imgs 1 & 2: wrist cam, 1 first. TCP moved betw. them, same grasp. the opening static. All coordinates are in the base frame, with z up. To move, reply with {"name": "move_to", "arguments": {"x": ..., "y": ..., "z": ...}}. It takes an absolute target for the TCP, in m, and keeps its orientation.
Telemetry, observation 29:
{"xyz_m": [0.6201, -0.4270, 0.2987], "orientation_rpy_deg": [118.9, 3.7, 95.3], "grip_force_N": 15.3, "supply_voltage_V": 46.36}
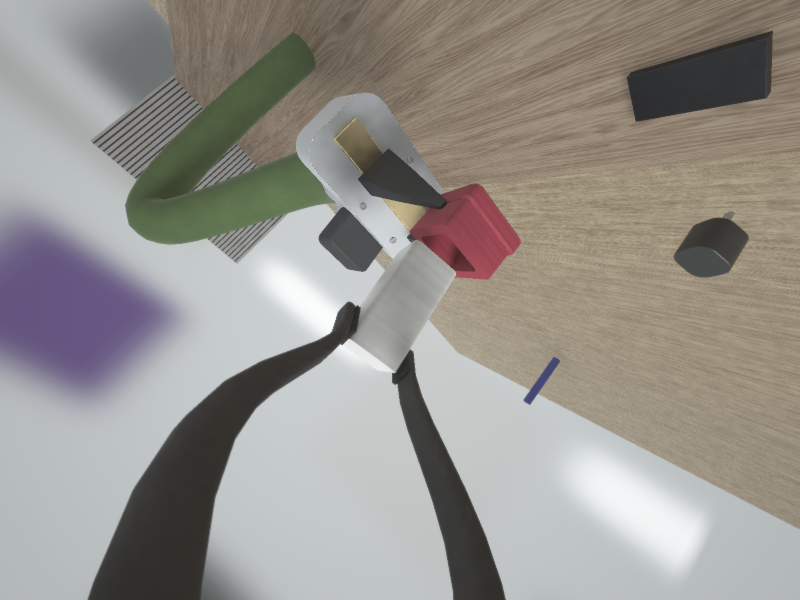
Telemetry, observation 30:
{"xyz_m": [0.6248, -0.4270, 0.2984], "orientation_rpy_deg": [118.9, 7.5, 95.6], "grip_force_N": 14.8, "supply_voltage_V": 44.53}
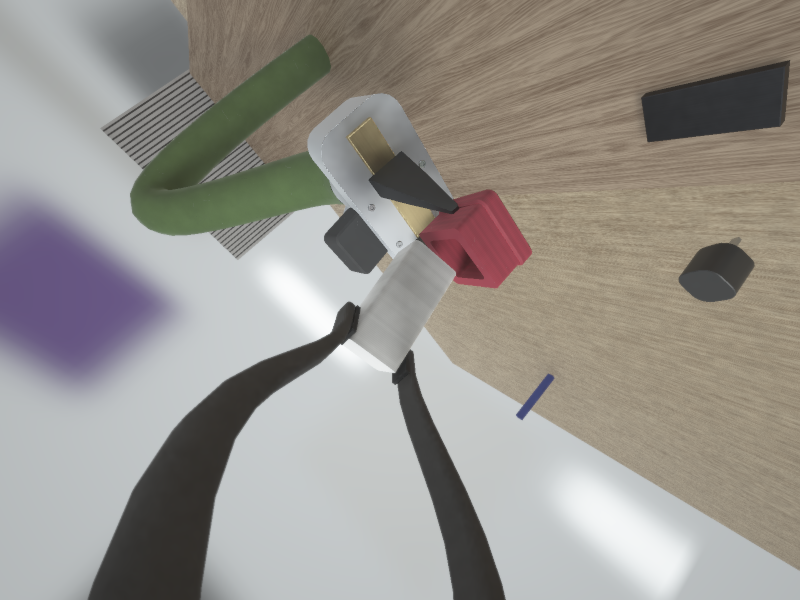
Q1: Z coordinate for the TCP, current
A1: 0.2984

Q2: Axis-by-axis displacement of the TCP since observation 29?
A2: [0.0047, 0.0000, -0.0003]

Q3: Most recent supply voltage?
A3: 44.53 V
